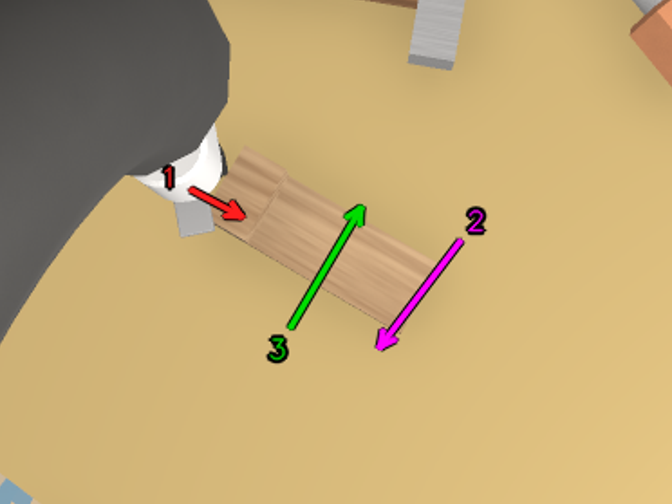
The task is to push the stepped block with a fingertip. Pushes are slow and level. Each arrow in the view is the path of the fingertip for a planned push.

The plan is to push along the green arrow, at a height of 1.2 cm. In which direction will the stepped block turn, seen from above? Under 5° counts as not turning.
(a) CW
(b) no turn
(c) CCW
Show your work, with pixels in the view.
The push goes from (290, 327) to (361, 208).
In the view, it goes mostly up.
The center of mass is at (304, 230).
The push's line passes right of the center of mass.
Pushing up, right of the center of mass, turns it counterclockwise.
Answer: c
